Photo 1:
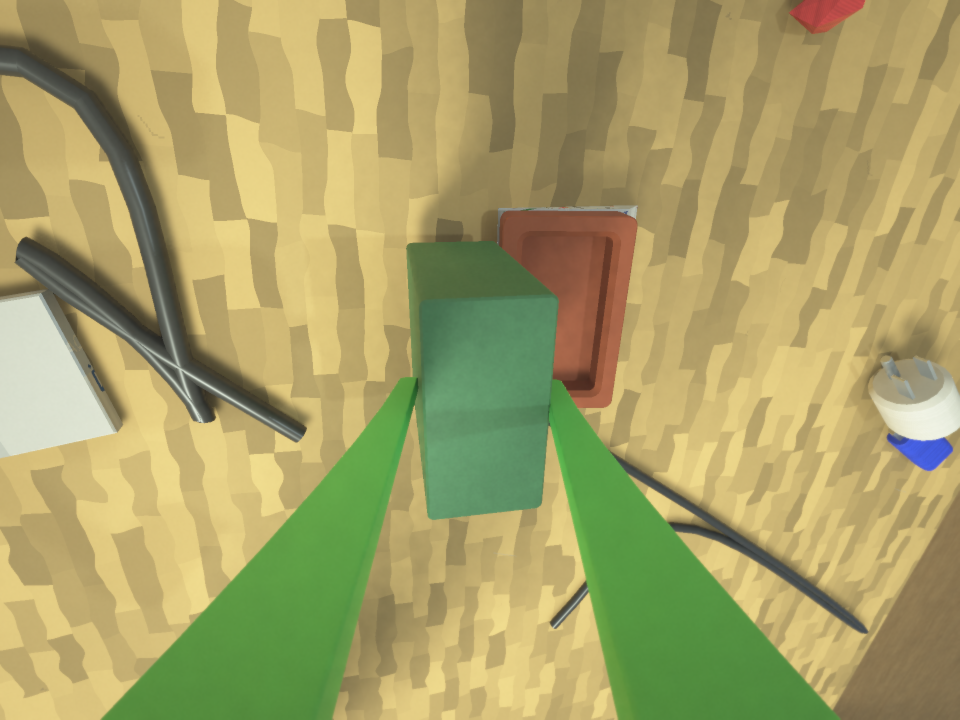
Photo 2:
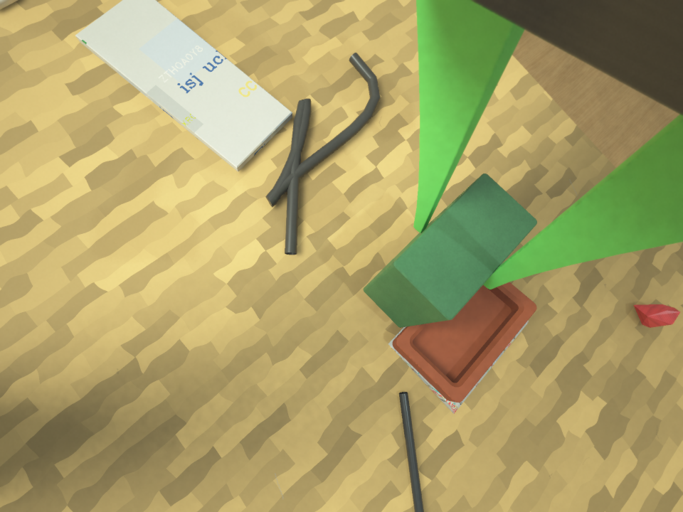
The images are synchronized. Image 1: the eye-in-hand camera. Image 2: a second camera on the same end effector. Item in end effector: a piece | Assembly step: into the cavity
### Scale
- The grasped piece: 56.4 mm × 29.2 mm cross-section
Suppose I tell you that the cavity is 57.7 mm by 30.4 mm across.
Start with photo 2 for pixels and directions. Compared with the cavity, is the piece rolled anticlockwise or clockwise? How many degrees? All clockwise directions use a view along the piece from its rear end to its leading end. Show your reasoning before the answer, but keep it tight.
Across its leading end, its midline runs from x=397, y=256 to x=433, y=292
Matched to the cavity, that would run from x=397, y=256 to x=433, y=292
So it's rolled about 0°
Answer: 0°

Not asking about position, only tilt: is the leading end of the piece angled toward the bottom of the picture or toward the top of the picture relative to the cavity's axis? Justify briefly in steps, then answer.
Leading end at x=415, y=274
50 mm back along its center line: x=454, y=250
If it were straight, that would be at x=441, y=239
The difference has a component of 10.7 px toward the bottom of the picture
At about 2.23 px/mm, that's 10.7 / 2.23 = 4.8 mm
Its rear end leans asin(4.8 / 50) = 6° that way, so its leading end points toward the top of the picture
Answer: up

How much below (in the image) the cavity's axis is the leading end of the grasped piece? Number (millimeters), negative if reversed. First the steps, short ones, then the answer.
Leading end at x=415, y=274, cavity at x=467, y=323
Gap along the axis ≈ 3.2 mm
Pushed straight in, it lands at x=413, y=275
Its miss has a component of 48.3 px toward the top of the picture
Scale that way ≈ 1.78 px/mm
Offset = 48.3 / 1.78 = 27.1 mm
Answer: -27.1

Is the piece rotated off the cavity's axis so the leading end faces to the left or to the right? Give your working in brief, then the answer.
Leading end at x=415, y=274
50 mm back along its center line: x=454, y=250
If it were straight, that would be at x=441, y=239
The difference has a component of 12.3 px to the right
At about 2.38 px/mm, that's 12.3 / 2.38 = 5.2 mm
Its rear end leans asin(5.2 / 50) = 6° that way, so its leading end points to the left
Answer: left

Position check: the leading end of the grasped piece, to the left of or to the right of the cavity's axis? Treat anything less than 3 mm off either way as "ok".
left
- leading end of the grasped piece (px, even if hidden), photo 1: x=452, y=324
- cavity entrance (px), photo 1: x=562, y=320
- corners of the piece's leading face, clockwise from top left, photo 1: x=407, y=244, x=494, y=242, x=490, y=393, x=415, y=398
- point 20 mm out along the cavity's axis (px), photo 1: x=574, y=342
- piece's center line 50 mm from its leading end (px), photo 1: x=478, y=392
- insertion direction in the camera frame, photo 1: [-0.03, -0.42, 0.91]
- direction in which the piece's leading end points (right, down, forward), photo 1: [-0.17, -0.41, 0.90]
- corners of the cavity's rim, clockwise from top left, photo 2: x=477, y=269, x=522, y=306, x=456, y=385, x=411, y=341
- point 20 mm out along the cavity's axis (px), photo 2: x=483, y=317
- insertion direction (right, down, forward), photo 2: [-0.01, 0.34, 0.94]
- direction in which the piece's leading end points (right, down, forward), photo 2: [-0.11, 0.24, 0.96]
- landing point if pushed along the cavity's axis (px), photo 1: x=452, y=321

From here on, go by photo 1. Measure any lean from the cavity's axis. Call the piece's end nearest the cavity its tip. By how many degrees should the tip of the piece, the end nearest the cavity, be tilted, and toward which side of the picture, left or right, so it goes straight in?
8° to the right
